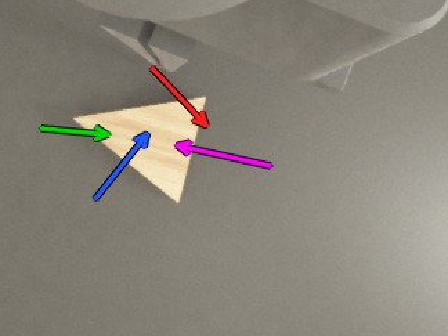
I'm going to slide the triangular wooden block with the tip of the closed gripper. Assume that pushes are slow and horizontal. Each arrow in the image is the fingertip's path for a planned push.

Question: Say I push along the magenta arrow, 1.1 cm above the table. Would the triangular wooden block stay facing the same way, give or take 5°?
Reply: Yes
